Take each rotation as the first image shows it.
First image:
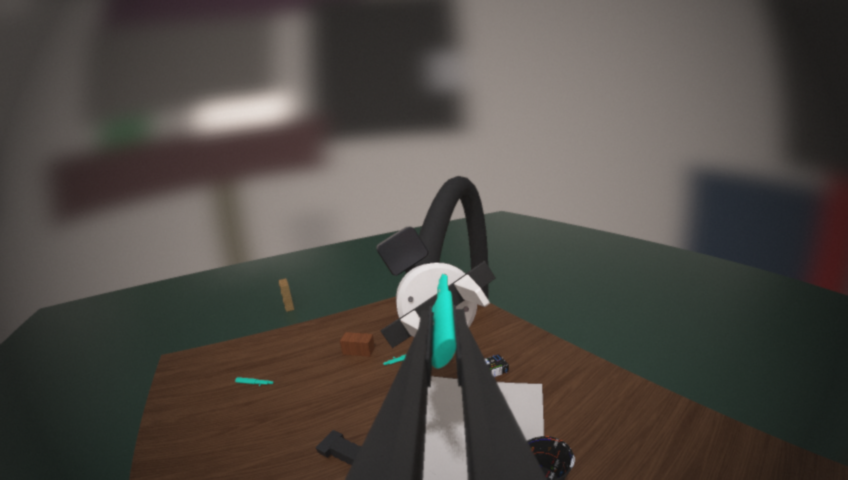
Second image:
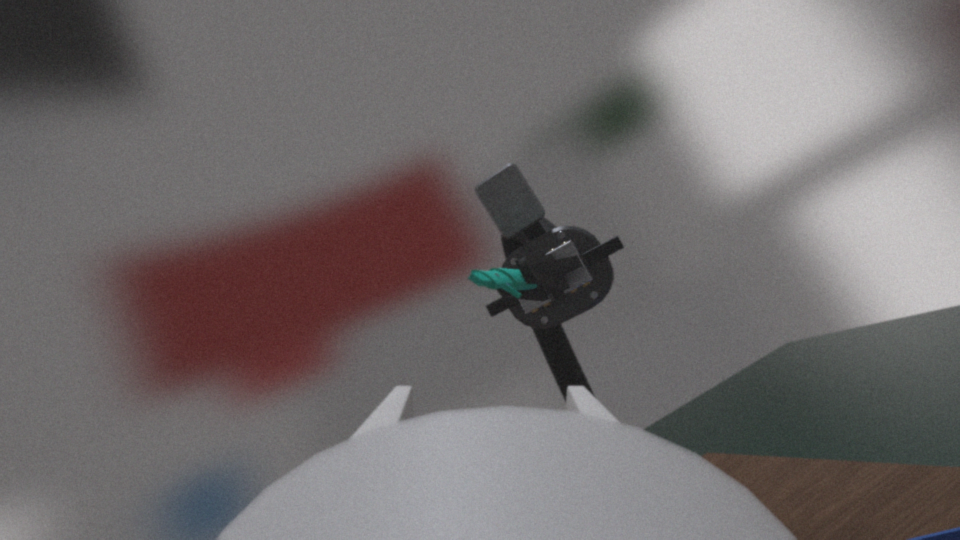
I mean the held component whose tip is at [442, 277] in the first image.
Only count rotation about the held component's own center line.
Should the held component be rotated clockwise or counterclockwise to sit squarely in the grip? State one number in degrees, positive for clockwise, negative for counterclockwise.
-29
